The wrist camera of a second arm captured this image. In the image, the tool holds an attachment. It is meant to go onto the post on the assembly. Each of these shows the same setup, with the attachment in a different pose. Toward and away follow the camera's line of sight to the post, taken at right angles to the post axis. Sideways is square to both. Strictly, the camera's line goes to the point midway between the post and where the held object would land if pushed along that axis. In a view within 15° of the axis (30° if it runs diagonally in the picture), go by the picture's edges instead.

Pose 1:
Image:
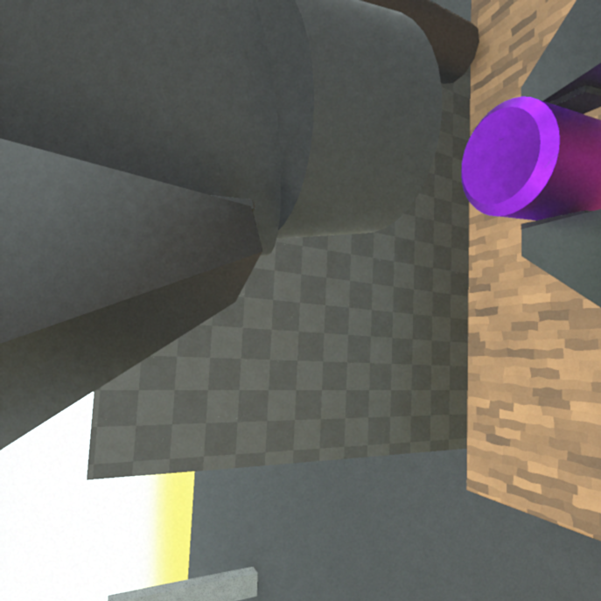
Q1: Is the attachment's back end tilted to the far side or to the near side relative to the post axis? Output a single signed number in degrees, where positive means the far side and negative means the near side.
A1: -6
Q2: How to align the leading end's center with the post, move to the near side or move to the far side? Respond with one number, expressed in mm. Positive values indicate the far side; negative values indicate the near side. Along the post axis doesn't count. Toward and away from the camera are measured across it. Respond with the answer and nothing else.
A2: -0.2
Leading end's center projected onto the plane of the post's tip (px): (496, 158)

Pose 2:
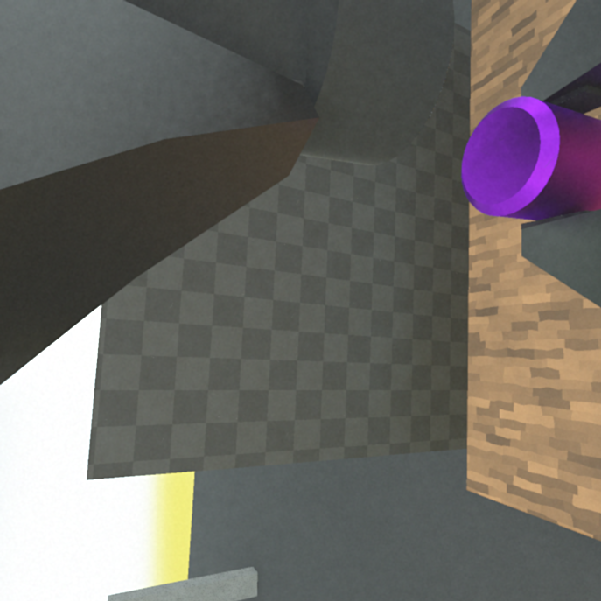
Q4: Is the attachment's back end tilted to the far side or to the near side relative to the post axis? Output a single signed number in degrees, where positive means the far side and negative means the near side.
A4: -1
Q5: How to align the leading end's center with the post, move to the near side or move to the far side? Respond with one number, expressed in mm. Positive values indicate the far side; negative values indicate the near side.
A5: -10.4
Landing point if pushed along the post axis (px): (476, 97)

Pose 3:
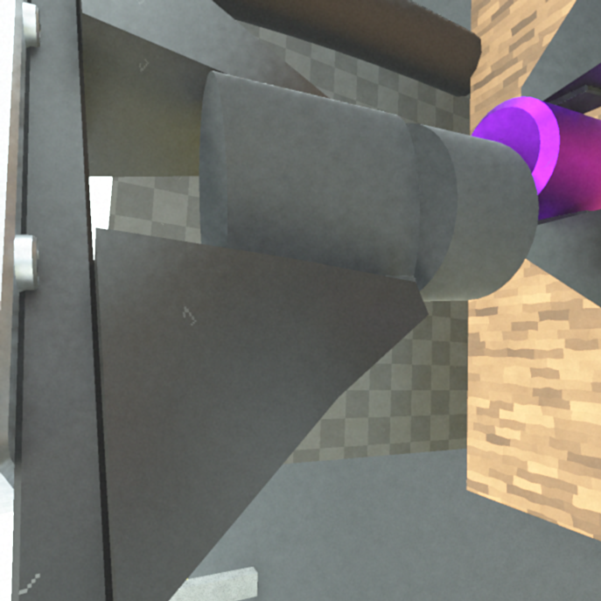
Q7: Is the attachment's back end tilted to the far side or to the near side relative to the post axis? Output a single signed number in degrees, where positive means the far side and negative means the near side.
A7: 0
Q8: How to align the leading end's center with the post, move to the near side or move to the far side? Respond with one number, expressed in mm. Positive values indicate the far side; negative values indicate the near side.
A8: -2.9
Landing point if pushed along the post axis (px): (468, 223)

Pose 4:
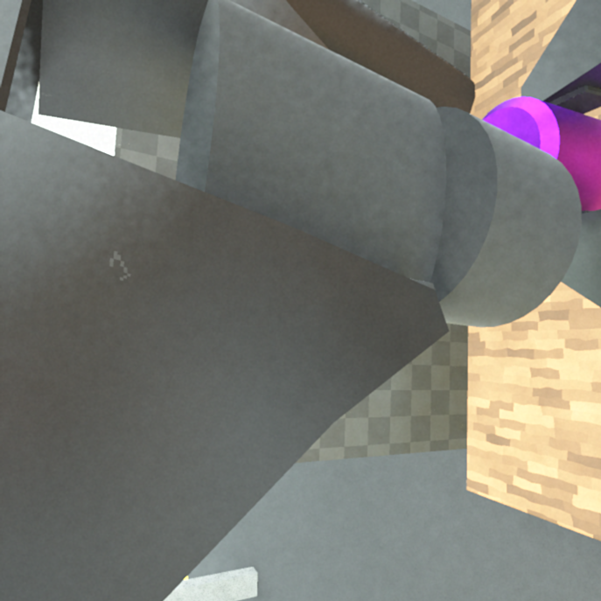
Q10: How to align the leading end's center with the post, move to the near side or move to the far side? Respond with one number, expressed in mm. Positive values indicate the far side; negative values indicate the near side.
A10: 8.1
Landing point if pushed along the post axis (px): (513, 240)

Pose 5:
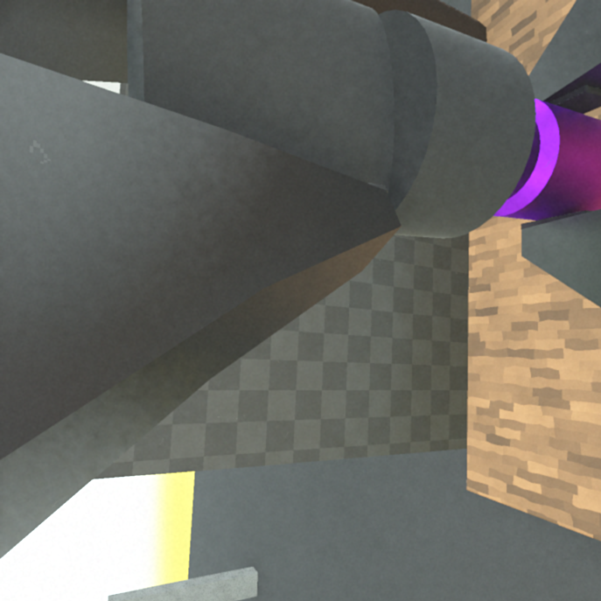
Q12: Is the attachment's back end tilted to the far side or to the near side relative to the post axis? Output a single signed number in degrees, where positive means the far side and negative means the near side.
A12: 0
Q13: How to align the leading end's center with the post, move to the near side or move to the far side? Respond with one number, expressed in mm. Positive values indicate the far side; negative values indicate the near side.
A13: 0.0
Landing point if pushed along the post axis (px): (497, 157)

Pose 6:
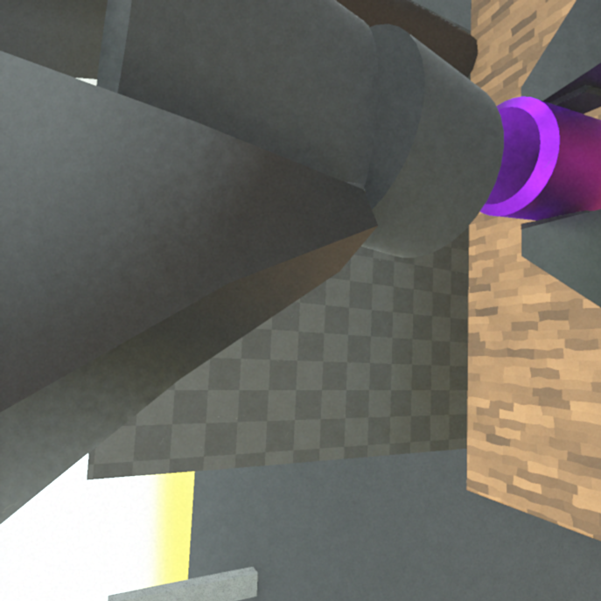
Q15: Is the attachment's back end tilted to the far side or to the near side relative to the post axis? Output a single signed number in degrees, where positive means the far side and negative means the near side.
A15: -5
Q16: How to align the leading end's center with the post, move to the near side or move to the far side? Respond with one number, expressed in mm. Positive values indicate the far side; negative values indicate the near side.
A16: -2.7
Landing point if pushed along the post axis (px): (478, 181)

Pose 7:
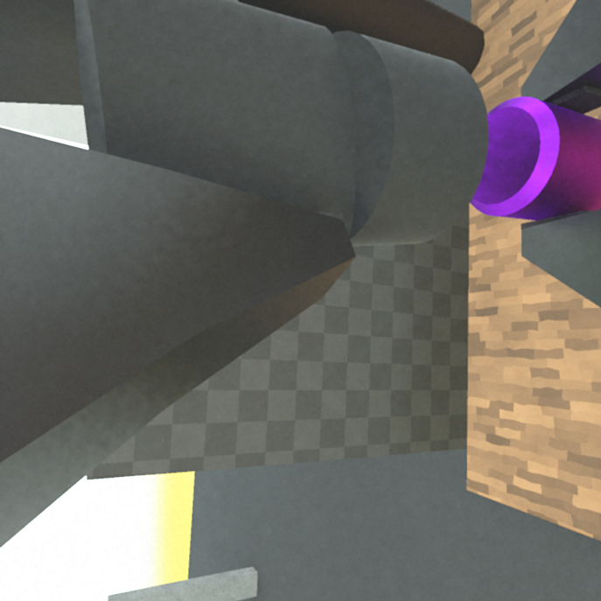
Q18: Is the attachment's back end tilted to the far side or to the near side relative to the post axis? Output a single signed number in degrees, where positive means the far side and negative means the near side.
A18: -5
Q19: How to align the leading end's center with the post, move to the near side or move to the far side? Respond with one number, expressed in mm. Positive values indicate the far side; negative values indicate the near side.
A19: -4.3
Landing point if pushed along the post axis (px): (475, 167)

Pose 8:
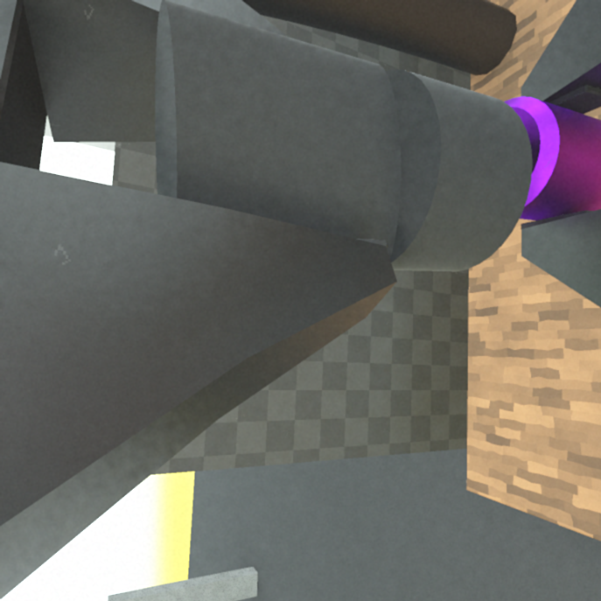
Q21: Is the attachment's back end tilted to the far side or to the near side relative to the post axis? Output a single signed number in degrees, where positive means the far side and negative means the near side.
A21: 0
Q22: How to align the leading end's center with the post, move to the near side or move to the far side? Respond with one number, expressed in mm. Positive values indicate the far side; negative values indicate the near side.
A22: -0.8
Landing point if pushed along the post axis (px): (483, 191)
